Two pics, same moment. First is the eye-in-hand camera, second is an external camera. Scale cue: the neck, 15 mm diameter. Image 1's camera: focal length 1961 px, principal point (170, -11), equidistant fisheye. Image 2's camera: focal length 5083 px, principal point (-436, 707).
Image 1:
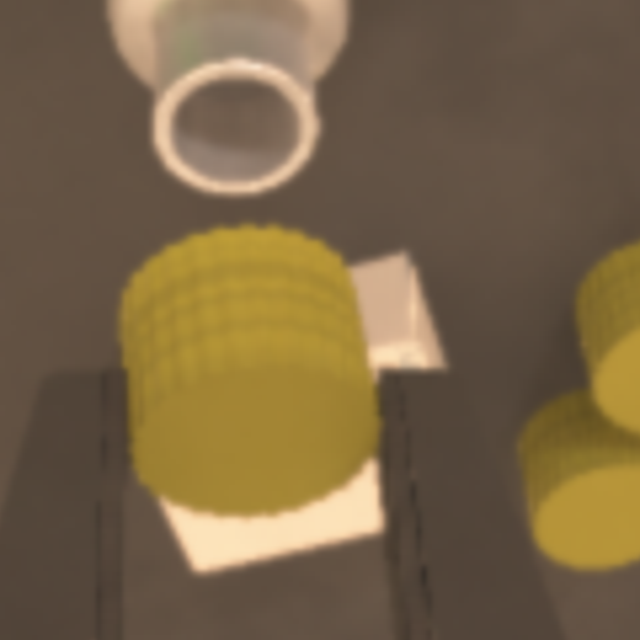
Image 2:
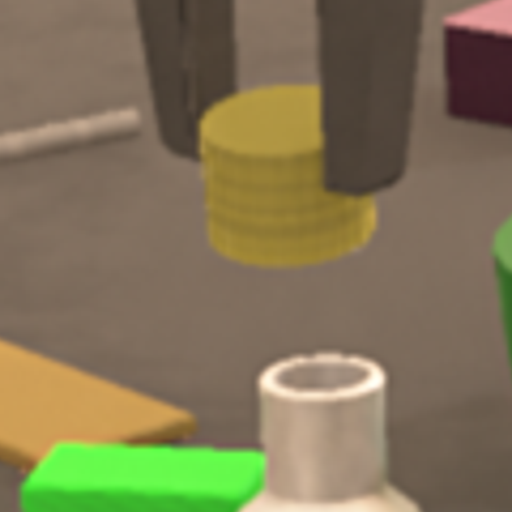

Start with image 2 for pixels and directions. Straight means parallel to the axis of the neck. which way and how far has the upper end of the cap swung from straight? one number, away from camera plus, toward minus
-8.1°

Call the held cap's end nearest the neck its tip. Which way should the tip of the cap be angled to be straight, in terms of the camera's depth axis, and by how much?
Toward the camera, 8.1°

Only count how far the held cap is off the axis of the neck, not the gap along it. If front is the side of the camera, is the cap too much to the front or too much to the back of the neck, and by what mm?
Too much to the front, 2.7 mm.

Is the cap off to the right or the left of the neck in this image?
The left

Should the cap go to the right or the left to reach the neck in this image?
The right
